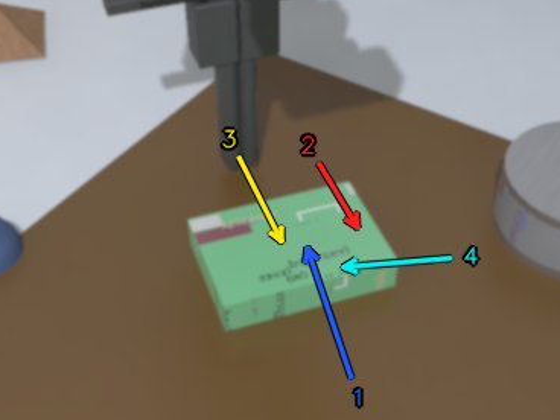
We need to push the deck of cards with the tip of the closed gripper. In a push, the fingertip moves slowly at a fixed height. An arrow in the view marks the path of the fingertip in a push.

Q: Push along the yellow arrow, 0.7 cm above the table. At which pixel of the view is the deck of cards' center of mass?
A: (290, 252)

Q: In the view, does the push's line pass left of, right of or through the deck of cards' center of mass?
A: Through it

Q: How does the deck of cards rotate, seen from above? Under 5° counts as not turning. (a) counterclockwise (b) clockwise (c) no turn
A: c
